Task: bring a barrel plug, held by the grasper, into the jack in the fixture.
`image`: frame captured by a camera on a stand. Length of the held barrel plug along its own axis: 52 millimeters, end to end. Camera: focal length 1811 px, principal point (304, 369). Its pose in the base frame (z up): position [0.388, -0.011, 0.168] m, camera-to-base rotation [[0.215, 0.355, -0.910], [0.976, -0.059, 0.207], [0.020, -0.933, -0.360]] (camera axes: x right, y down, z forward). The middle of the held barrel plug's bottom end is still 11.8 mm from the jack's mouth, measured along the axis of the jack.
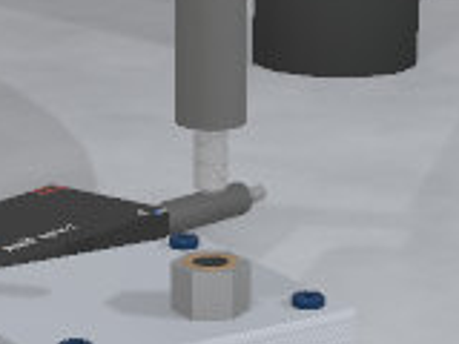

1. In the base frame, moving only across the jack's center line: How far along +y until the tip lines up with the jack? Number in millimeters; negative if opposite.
0.0

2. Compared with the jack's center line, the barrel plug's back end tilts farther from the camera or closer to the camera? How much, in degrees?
0.0°

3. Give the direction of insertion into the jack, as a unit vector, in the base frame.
[0.00, 0.00, -1.00]

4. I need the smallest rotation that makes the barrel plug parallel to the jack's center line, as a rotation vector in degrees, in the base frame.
[0, 0, 0]
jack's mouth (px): (210, 261)
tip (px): (210, 190)
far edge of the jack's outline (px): (210, 256)
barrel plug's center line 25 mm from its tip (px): (210, 32)
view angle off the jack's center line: 72.3°
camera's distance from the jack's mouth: 29.1 cm
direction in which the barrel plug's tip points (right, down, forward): [-0.02, 0.93, 0.36]
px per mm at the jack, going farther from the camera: 1.9
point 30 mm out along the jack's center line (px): (210, 76)
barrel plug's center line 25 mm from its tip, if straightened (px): (210, 32)
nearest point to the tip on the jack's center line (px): (210, 190)
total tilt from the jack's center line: 0.0°
